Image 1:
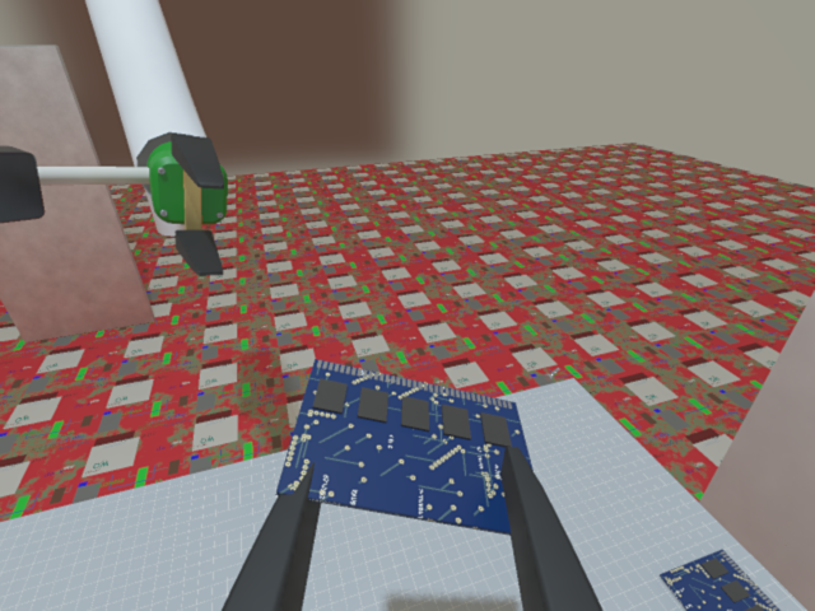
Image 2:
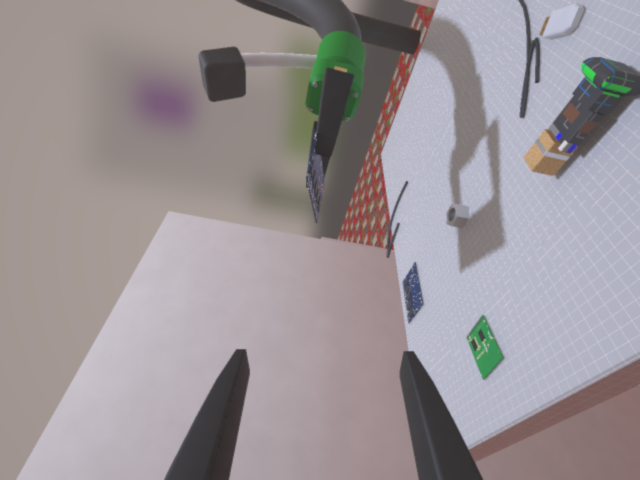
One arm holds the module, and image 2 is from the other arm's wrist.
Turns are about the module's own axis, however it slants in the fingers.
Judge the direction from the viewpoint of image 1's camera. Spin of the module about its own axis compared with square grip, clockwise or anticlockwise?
Clockwise

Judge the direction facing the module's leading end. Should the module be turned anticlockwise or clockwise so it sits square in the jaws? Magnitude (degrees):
Clockwise, 16°

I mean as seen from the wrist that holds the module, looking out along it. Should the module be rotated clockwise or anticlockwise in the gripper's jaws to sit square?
Anticlockwise

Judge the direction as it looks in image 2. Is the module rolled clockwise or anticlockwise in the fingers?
Anticlockwise

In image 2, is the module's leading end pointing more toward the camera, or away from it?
Toward
